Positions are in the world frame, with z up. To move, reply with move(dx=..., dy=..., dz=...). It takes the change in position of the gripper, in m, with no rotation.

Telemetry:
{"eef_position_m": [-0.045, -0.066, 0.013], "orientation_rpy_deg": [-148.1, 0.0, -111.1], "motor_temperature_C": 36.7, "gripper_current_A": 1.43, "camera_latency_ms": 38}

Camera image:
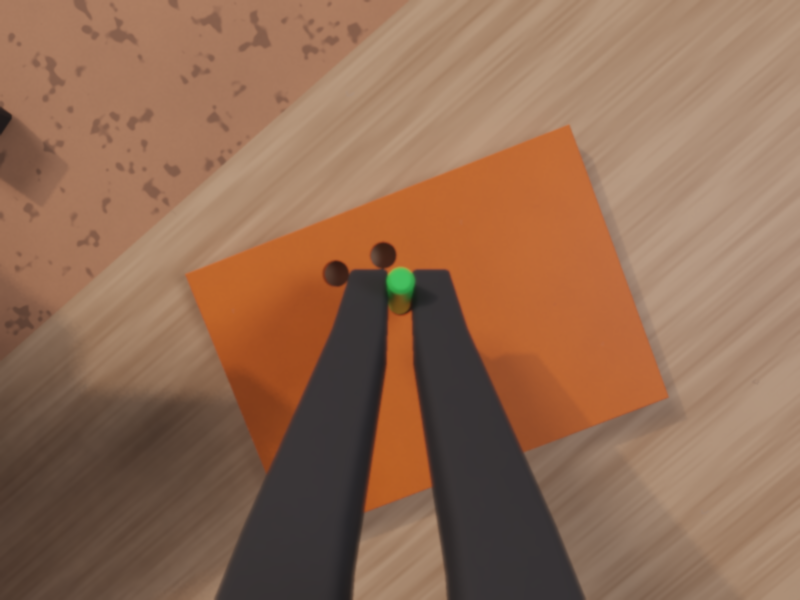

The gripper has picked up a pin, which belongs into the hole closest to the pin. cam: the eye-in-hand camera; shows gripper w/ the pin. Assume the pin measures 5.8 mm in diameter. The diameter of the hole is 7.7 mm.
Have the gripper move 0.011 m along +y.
move(dx=0.000, dy=0.011, dz=0.000)
